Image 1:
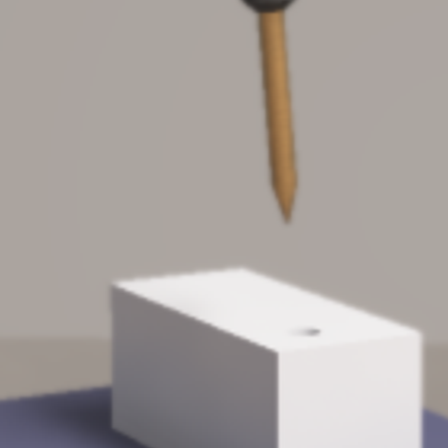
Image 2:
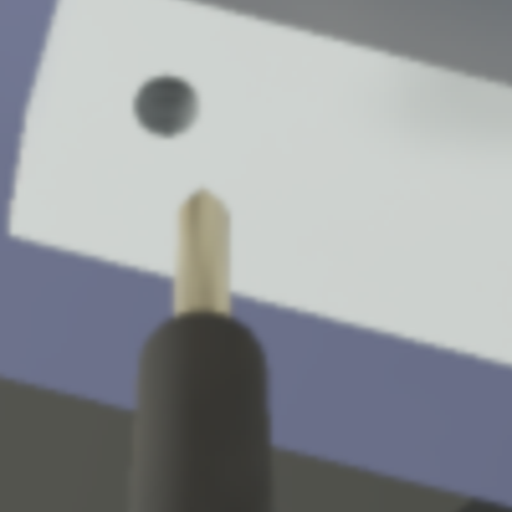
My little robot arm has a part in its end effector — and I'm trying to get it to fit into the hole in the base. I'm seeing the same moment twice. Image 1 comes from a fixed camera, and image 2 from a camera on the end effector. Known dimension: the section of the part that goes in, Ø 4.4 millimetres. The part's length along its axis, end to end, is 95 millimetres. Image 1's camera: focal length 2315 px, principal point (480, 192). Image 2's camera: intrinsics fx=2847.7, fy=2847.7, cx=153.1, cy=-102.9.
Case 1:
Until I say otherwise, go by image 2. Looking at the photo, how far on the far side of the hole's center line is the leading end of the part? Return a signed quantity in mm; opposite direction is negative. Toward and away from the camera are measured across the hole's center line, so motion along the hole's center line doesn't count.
0
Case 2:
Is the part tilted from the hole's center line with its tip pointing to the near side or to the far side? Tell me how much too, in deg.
6° to the far side
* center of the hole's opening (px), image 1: (303, 332)
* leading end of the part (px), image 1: (287, 223)
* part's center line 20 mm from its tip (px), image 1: (277, 103)
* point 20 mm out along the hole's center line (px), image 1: (303, 211)
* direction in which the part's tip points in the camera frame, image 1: [0.06, 0.97, 0.23]
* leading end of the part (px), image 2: (202, 190)
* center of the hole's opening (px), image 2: (166, 106)
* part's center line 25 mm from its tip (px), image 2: (202, 305)
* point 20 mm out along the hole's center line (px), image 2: (162, 205)
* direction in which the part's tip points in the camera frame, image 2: [0.02, -0.24, 0.97]
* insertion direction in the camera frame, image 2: [0.02, -0.34, 0.94]
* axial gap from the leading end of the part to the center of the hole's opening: 18 mm
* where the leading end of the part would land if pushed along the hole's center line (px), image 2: (204, 103)
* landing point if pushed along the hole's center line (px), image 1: (287, 329)
